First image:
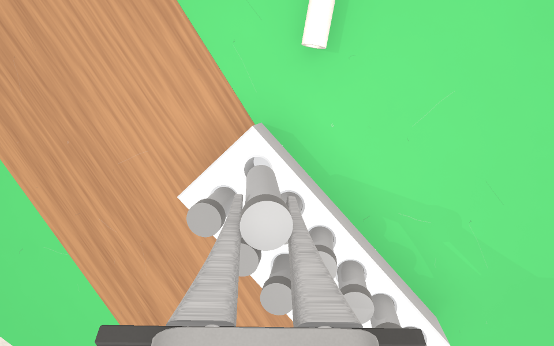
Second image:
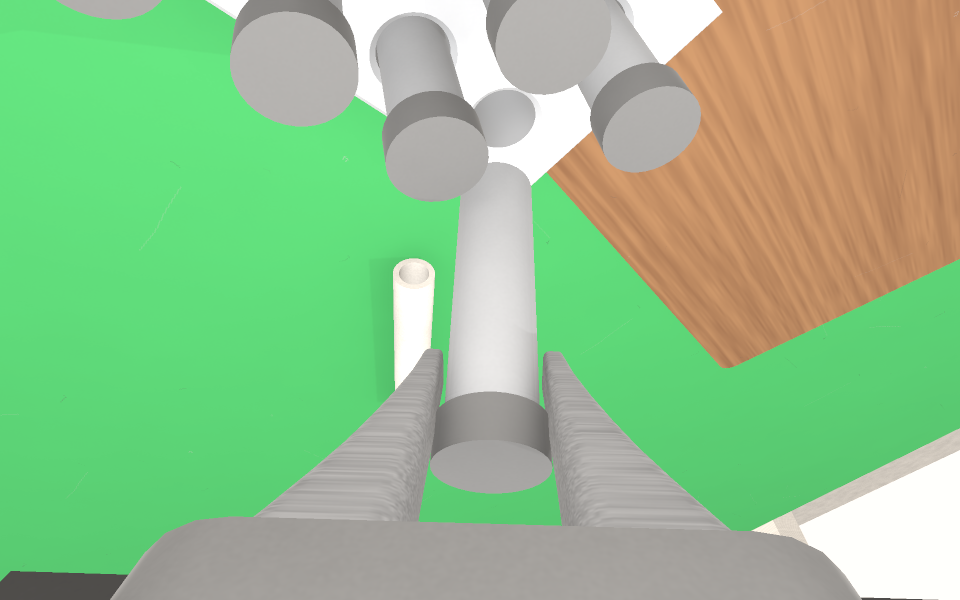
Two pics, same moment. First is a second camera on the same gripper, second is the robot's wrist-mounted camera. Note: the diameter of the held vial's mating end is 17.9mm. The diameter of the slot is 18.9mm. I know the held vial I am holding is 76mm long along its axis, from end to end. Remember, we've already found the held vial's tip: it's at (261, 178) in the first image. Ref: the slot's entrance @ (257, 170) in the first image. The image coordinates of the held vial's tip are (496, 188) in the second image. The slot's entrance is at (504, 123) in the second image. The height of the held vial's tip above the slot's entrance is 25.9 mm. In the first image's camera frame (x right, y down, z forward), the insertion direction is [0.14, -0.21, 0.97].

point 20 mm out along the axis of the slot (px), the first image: (250, 176)
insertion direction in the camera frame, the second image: [-0.18, -0.76, 0.62]
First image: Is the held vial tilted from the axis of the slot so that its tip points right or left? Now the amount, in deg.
left, 12.1 deg
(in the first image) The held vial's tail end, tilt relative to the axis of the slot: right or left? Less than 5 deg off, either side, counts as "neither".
right
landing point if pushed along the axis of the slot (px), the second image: (477, 128)
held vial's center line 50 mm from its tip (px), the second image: (493, 346)
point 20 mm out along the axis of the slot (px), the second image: (519, 167)
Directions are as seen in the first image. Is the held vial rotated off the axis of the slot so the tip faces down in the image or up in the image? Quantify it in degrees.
up, 1.7 deg
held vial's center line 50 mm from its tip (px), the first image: (264, 205)
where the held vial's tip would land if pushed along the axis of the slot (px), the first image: (268, 170)
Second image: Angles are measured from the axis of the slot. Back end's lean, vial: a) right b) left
b
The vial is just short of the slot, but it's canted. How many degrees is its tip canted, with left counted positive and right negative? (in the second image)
-11.4°
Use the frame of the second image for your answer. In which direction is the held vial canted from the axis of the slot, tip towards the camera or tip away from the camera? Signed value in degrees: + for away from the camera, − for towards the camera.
4.4
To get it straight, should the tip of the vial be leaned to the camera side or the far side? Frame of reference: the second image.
Lean it 4.4° to the camera side.
